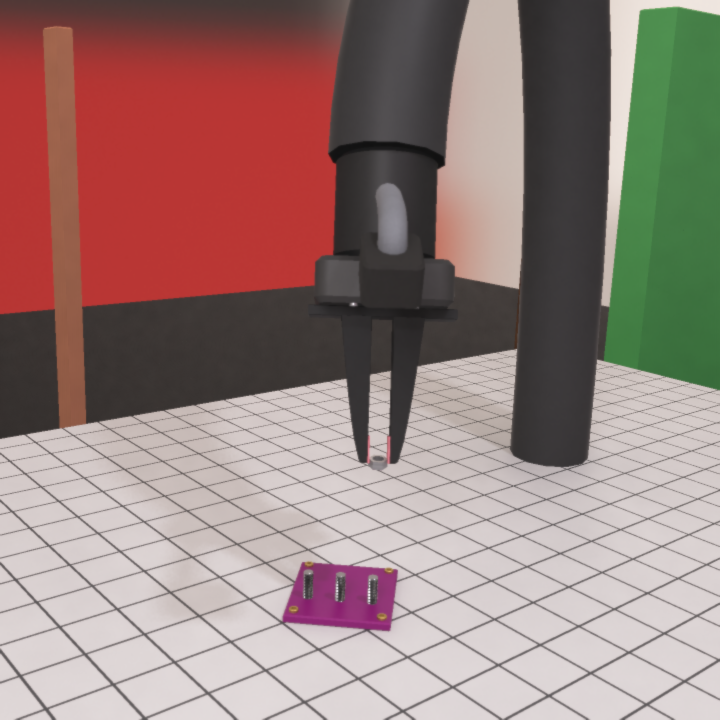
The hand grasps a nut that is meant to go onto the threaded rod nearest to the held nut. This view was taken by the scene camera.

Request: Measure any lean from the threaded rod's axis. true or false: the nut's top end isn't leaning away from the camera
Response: true
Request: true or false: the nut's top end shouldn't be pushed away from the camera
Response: false
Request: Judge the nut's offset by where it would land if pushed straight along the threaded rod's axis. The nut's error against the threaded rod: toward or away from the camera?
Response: Away
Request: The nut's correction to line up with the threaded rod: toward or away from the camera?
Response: Toward
